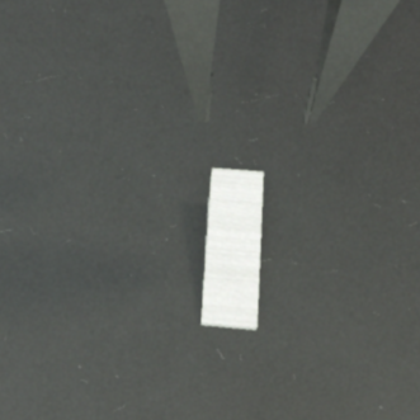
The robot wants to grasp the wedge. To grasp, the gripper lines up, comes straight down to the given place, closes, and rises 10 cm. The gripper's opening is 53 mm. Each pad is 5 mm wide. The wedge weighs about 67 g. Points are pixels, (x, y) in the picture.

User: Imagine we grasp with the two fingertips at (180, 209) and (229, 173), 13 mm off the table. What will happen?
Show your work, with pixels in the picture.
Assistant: Way in: clear.
The fingers overlap it by 21 mm from their tips.
They meet a corner or a slope.
That's too steep for friction to hold.
Answer: It slips out as the fingers close.
